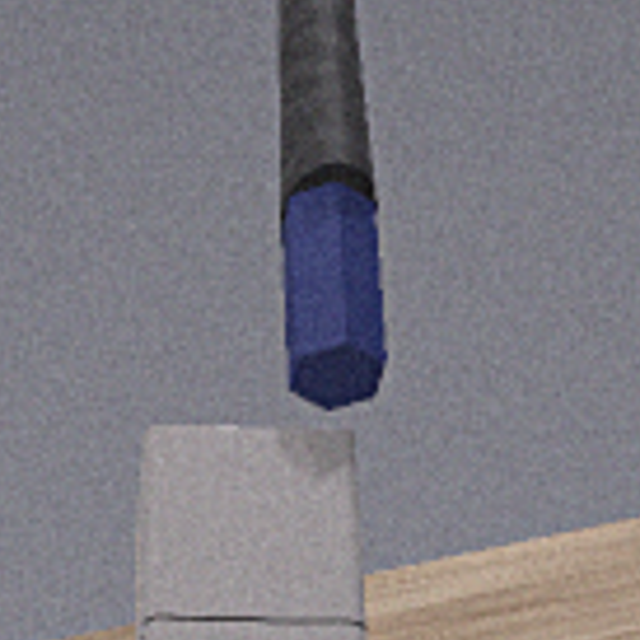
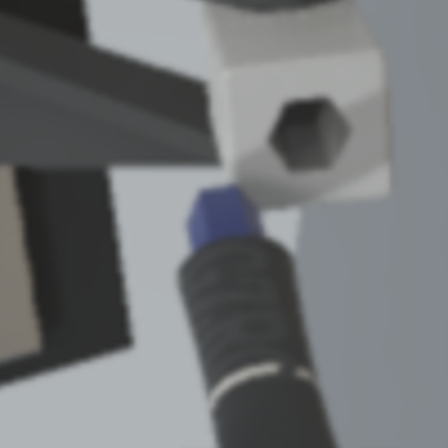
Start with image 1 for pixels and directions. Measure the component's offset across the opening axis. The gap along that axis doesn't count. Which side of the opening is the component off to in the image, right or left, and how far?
Right, 5.9 mm
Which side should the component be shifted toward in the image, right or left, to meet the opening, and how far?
Left, 5.9 mm
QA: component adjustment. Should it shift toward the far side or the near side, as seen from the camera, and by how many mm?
Far side, 7.0 mm
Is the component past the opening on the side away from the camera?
No
